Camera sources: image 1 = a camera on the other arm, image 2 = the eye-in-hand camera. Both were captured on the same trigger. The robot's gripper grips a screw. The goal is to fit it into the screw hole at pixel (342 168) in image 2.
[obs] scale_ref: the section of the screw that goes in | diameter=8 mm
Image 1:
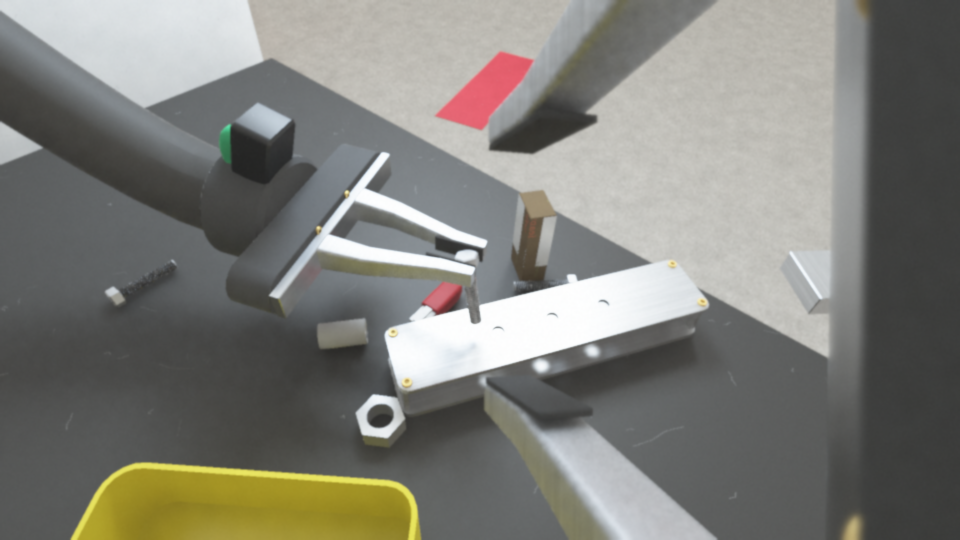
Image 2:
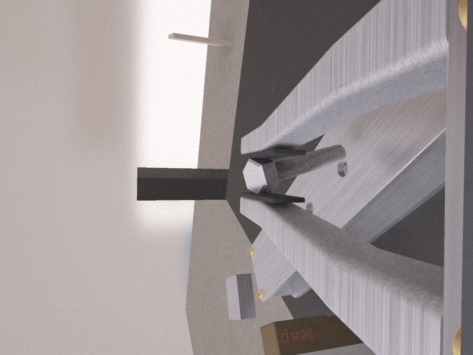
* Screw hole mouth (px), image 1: (498, 330)
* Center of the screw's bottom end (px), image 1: (475, 321)
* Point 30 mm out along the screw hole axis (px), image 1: (501, 301)
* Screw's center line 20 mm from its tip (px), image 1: (471, 294)
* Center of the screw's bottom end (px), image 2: (339, 153)
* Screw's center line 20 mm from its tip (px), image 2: (306, 162)
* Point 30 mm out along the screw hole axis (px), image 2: (286, 167)
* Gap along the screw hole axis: 11.6 mm
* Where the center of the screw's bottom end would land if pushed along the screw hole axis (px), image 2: (361, 154)
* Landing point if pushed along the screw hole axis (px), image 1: (475, 332)

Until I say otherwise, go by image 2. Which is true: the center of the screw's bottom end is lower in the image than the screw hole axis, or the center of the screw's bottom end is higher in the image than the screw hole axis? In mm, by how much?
7.0 mm higher

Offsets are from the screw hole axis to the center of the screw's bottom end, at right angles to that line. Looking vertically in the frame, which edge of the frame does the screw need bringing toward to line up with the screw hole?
The bottom edge

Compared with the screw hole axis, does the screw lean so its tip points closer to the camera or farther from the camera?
Farther

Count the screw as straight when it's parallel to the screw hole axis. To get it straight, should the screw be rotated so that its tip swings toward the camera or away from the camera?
Toward the camera

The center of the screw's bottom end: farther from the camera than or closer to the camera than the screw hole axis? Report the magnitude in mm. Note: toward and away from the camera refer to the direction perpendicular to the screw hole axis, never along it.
13.1 mm closer

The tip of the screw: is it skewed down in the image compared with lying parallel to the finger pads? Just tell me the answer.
No
